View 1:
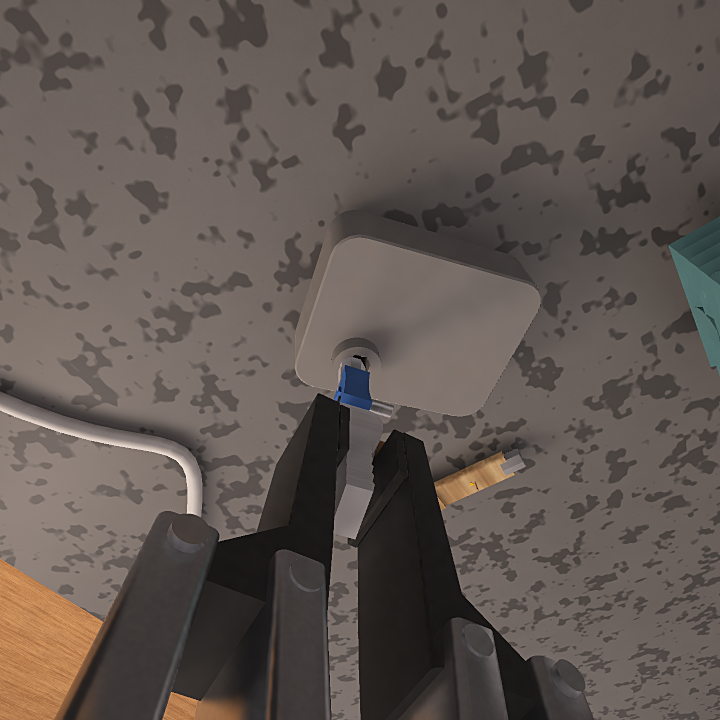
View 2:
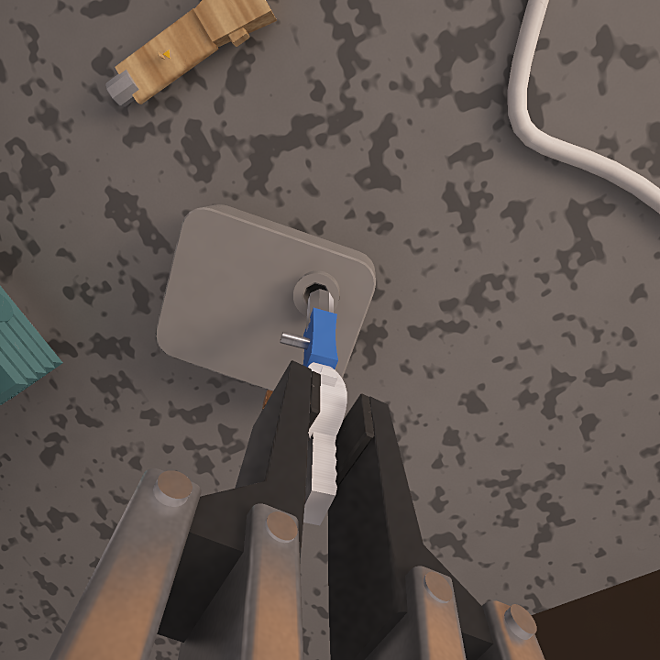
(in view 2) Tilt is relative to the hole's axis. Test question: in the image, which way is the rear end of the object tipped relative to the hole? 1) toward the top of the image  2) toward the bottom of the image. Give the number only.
2
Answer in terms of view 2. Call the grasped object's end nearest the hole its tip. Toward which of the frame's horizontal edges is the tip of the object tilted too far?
Toward the top edge
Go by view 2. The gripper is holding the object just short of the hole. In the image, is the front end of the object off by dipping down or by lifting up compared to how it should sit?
up
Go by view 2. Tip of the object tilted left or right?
Left
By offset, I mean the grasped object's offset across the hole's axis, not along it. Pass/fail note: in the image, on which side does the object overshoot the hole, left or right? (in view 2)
Right
